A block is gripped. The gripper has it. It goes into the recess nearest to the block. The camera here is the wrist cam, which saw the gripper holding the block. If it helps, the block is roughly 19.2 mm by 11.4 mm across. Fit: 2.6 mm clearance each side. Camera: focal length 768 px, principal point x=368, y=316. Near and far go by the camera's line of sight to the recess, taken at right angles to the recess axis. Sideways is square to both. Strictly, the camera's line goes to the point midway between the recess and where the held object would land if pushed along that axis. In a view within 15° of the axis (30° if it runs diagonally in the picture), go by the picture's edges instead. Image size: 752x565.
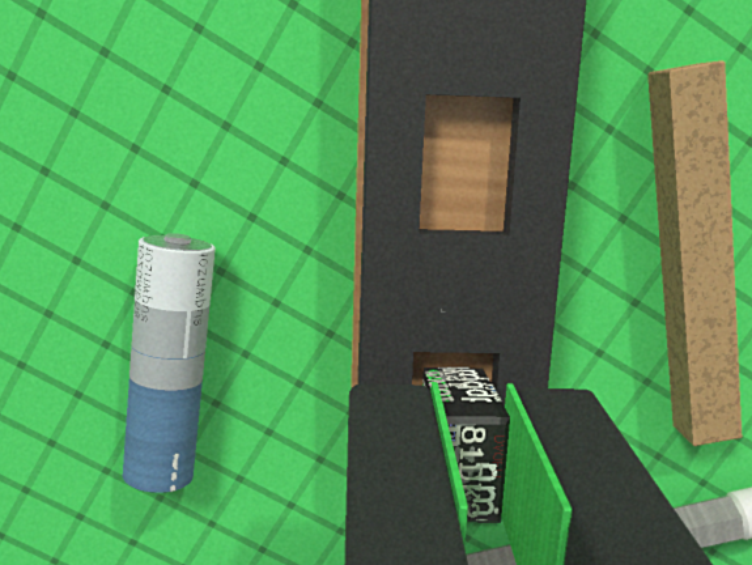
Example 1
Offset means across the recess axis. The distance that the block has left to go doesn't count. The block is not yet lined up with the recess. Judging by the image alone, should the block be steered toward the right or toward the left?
Toward the right
